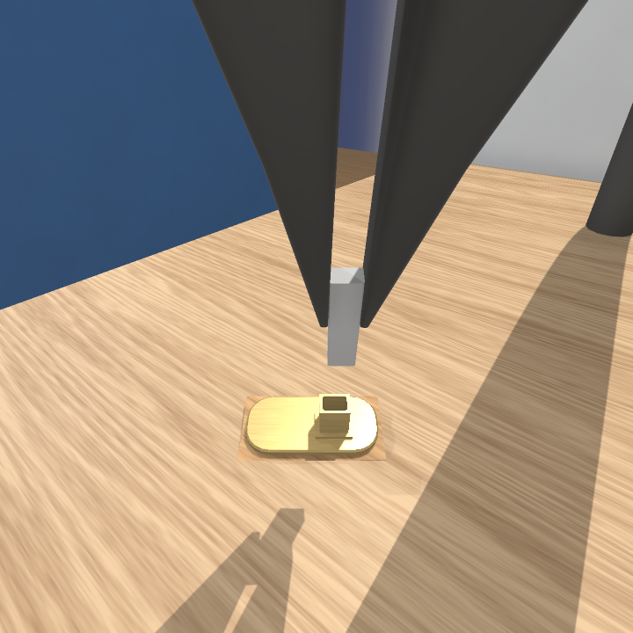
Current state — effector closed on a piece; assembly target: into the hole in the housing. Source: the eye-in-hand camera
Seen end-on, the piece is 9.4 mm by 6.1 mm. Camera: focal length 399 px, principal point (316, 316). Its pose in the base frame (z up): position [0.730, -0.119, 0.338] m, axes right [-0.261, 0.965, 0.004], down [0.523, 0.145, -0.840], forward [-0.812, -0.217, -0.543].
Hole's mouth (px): (334, 403)
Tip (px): (341, 358)
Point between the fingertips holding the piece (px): (343, 314)
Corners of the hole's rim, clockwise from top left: (322, 396), (346, 396), (347, 410), (322, 410)
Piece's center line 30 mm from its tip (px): (345, 298)
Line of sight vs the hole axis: 34 degrees
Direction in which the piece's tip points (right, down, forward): [0.01, 0.66, 0.75]
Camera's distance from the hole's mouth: 17.9 cm
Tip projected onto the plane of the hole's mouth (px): (336, 425)
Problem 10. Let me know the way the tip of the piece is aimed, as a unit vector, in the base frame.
[-0.27, -0.06, -0.96]
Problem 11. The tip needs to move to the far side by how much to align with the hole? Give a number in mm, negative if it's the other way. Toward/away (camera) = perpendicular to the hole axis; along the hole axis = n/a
10.8
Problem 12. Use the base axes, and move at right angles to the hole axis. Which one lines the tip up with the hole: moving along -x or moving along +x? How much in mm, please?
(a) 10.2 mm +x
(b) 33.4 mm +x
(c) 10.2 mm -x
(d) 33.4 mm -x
c
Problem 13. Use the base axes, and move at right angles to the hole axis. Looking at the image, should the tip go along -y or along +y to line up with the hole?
-y
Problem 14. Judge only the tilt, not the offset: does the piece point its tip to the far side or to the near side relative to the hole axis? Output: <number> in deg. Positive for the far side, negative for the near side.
5
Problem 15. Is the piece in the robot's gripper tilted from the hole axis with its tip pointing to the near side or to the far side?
Far side
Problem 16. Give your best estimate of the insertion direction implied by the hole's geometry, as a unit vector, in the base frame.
[-0.18, -0.05, -0.98]
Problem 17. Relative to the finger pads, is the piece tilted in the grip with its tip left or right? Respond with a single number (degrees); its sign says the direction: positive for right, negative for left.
1
